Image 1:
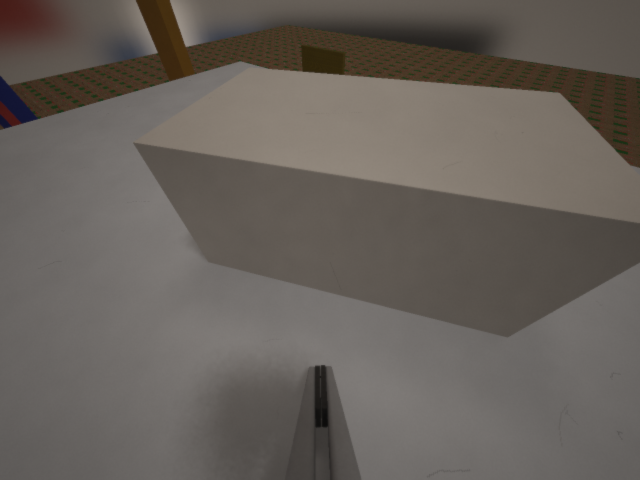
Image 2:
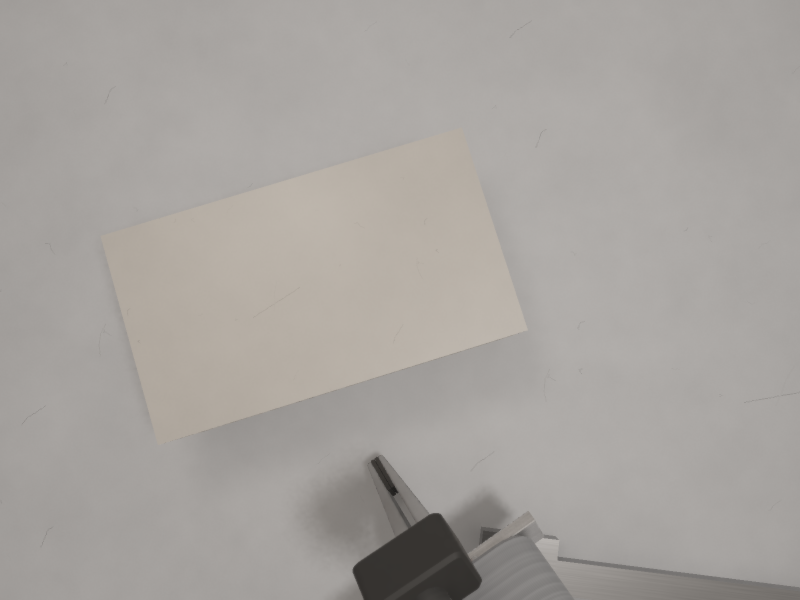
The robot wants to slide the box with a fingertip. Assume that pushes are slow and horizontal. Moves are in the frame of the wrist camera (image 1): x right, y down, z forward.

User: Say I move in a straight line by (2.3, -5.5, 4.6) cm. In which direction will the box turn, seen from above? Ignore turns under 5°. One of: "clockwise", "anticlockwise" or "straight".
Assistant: straight

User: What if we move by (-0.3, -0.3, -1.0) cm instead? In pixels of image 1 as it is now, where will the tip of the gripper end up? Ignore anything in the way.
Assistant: (313, 379)

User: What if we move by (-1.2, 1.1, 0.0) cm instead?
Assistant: (293, 398)
